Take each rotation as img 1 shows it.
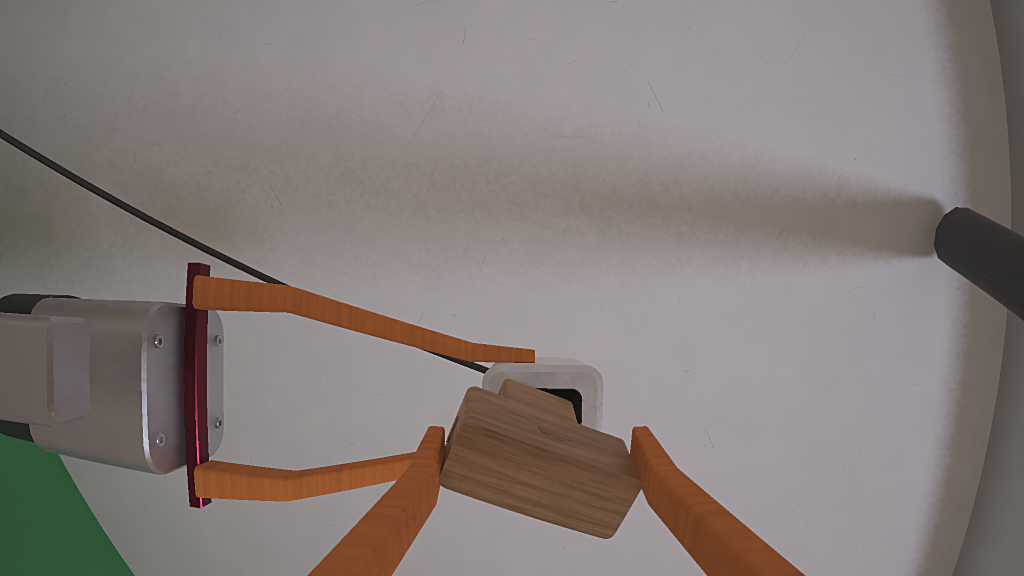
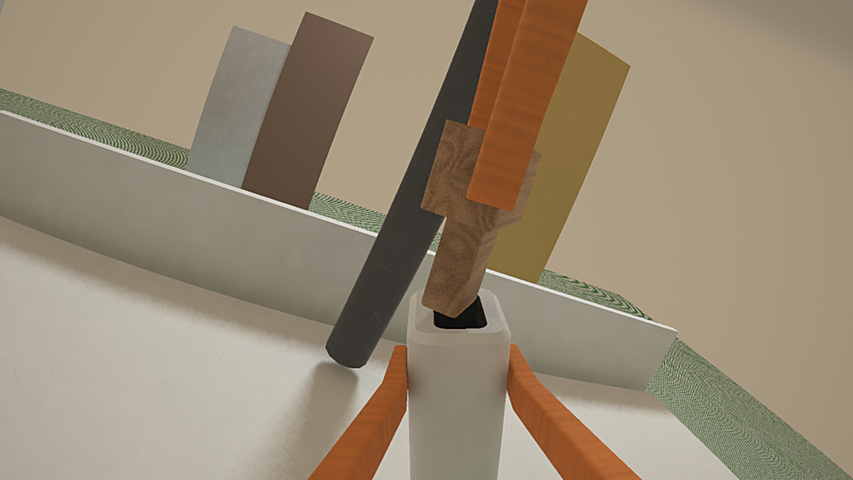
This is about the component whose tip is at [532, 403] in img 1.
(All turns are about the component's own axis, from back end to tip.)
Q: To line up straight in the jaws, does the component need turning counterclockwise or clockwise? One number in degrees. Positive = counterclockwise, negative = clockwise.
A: 22
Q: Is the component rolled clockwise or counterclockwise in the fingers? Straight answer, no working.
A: Clockwise
